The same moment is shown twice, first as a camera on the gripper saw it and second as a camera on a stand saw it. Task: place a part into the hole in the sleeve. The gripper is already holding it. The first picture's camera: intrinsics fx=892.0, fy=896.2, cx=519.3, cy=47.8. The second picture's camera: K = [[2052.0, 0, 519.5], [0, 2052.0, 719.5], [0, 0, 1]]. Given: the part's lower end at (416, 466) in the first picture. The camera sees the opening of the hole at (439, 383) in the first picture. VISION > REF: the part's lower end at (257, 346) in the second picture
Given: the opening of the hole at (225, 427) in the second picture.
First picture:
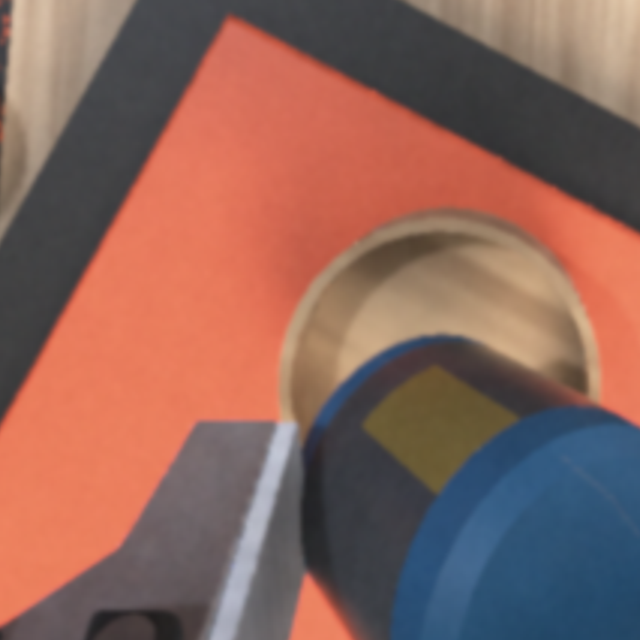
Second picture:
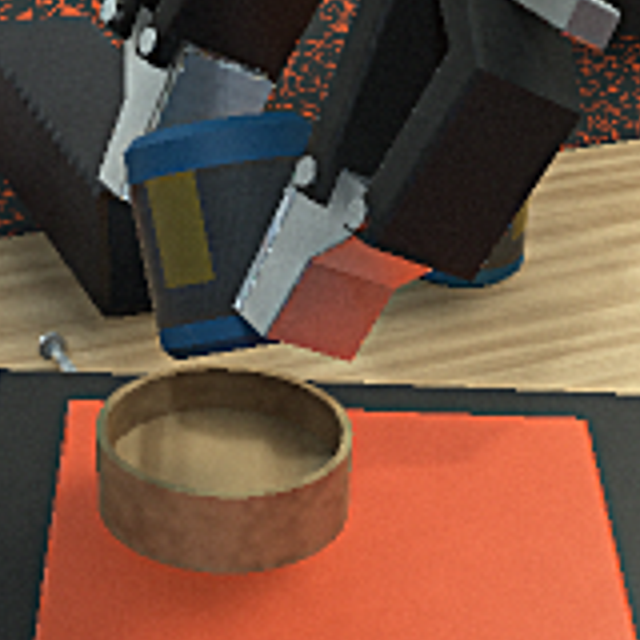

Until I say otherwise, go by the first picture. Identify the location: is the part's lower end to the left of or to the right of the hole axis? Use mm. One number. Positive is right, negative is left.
-0.1

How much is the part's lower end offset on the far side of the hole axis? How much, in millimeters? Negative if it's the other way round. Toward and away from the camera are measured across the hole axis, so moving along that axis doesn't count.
5.2

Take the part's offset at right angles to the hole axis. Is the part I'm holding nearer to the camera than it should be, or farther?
It's farther than it should be.
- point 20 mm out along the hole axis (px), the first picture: (424, 437)
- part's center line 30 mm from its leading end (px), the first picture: (562, 594)
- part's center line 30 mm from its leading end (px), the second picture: (221, 162)
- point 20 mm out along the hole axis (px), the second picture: (226, 321)
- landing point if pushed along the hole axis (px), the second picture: (255, 425)
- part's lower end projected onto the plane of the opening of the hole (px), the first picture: (428, 421)
